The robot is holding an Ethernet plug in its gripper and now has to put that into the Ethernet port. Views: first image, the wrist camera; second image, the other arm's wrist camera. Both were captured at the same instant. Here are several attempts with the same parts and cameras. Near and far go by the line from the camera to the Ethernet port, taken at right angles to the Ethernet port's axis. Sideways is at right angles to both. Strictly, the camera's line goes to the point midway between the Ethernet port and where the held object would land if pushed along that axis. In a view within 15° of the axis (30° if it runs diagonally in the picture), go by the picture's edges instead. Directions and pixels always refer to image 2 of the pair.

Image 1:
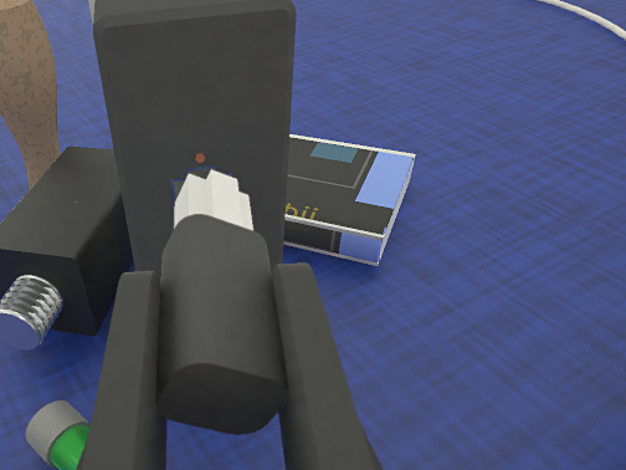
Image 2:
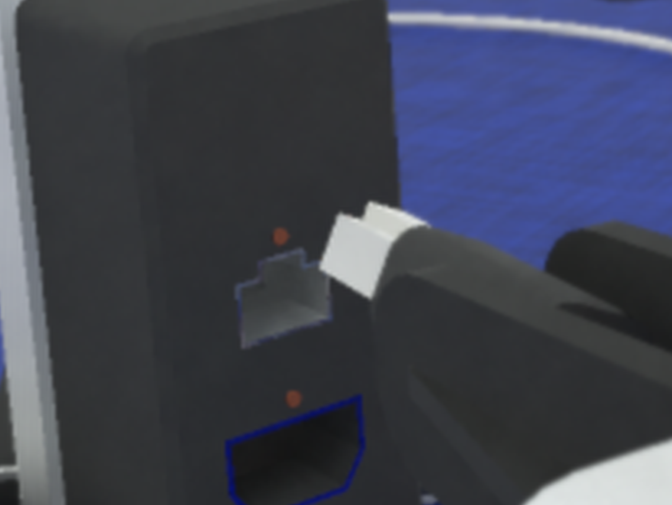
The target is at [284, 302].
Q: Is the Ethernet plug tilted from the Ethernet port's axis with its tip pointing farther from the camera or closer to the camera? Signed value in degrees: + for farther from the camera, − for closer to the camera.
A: +5
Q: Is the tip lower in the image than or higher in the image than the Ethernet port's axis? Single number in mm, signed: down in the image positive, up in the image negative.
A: -10
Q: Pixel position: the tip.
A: [369, 251]
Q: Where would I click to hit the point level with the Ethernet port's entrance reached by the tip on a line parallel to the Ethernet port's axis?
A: [276, 213]
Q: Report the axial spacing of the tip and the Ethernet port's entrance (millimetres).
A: 20 mm

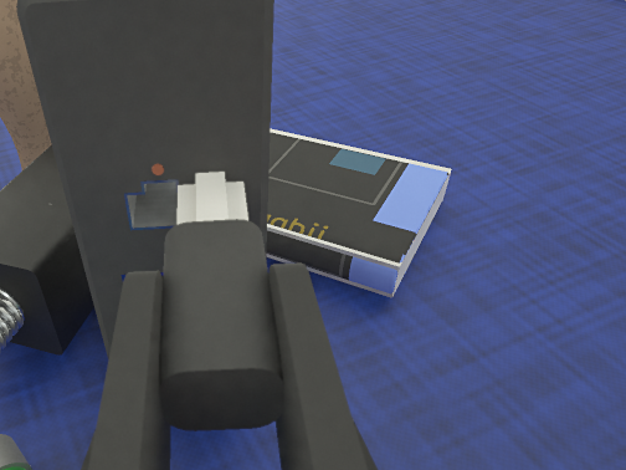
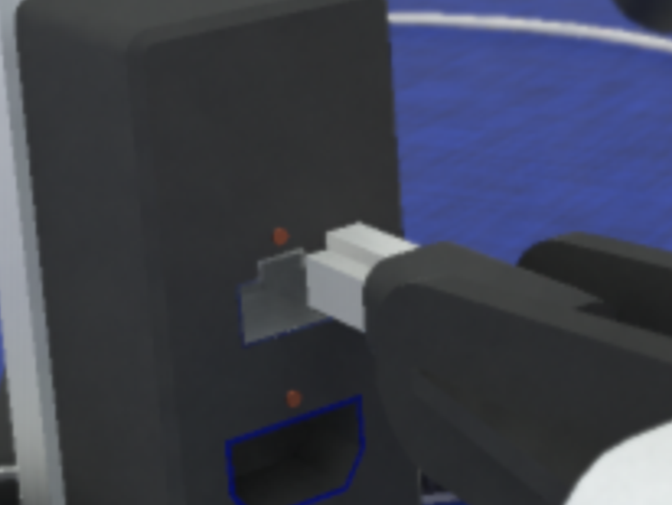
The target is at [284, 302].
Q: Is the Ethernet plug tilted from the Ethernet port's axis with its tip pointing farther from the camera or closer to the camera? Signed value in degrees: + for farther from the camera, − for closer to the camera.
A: 0
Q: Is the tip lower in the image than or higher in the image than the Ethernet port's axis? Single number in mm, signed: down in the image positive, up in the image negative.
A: -7
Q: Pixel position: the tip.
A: [344, 269]
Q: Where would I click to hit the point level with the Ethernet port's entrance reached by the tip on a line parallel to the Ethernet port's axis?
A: [344, 268]
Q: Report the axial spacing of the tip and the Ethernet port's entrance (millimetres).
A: 0 mm

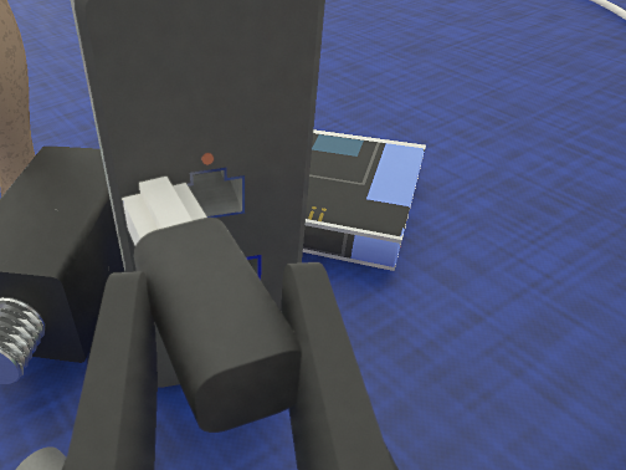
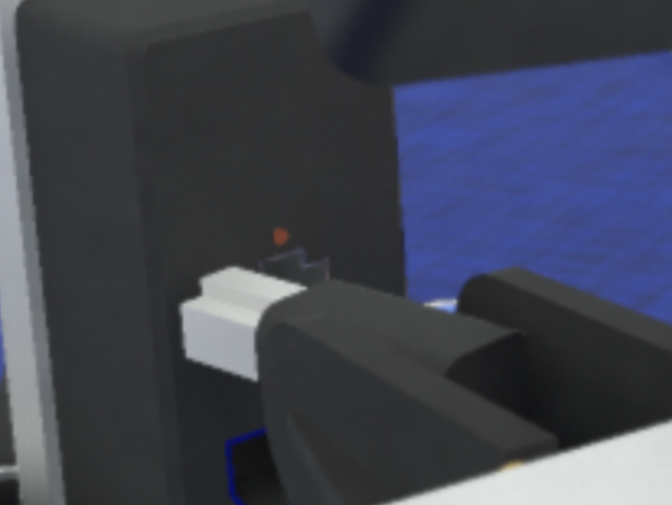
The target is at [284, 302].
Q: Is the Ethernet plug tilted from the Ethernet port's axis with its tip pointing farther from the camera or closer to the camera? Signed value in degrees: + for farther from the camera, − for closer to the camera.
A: -7
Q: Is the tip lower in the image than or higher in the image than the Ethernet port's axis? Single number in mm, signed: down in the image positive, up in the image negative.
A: +5
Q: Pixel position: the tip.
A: [219, 315]
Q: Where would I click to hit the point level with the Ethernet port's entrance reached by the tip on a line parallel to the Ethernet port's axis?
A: [213, 312]
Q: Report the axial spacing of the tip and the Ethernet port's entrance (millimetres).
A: 2 mm

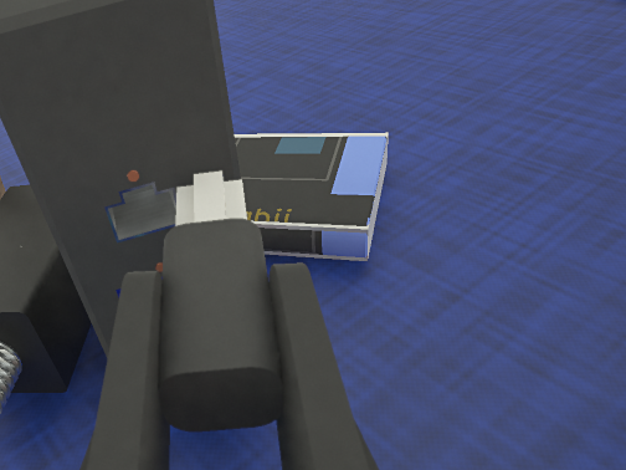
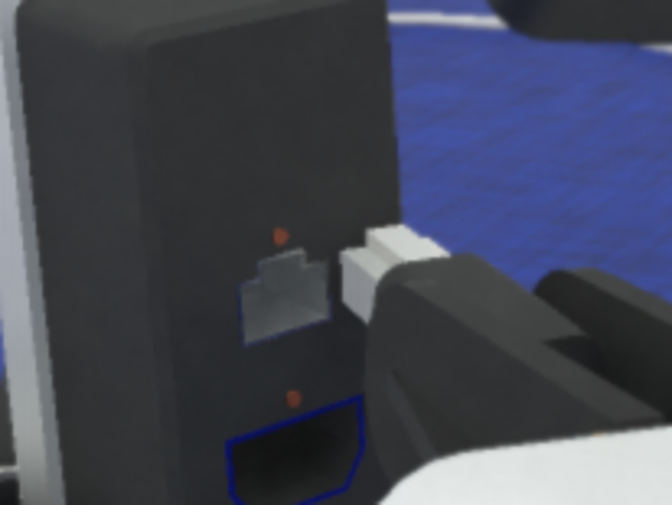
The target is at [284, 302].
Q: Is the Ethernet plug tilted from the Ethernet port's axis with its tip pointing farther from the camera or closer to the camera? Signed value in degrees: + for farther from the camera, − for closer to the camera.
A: +10
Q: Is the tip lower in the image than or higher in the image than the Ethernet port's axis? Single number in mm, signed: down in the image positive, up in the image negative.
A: -9
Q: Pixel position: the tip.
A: [384, 268]
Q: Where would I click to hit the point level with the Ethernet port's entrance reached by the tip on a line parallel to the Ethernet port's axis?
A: [366, 261]
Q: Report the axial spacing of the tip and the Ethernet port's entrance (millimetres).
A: 4 mm

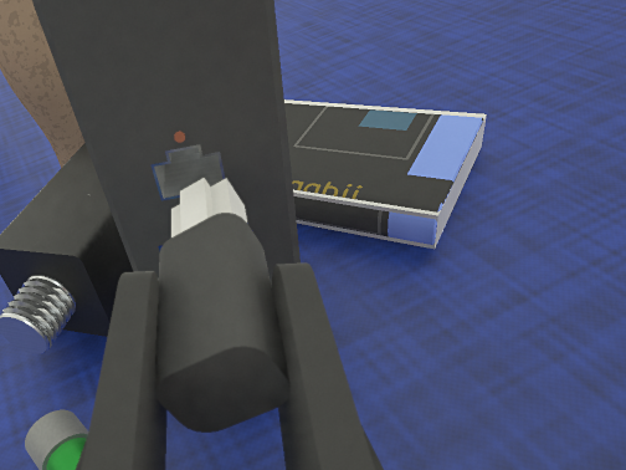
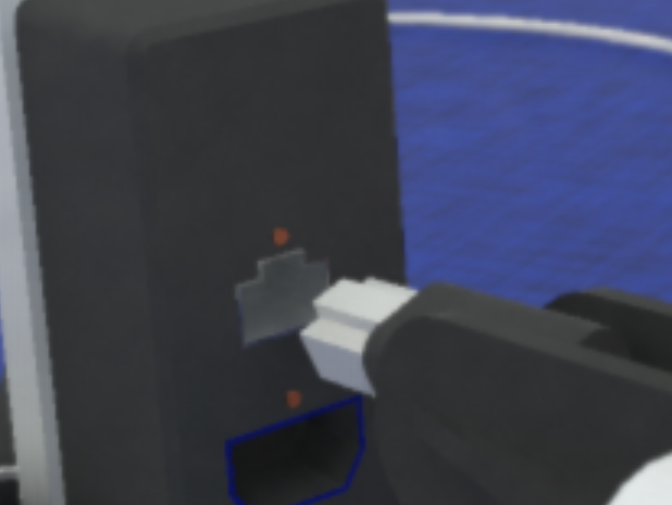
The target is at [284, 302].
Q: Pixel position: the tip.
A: [343, 326]
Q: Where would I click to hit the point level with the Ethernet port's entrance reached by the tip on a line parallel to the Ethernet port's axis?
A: [306, 309]
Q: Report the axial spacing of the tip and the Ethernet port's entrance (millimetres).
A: 8 mm
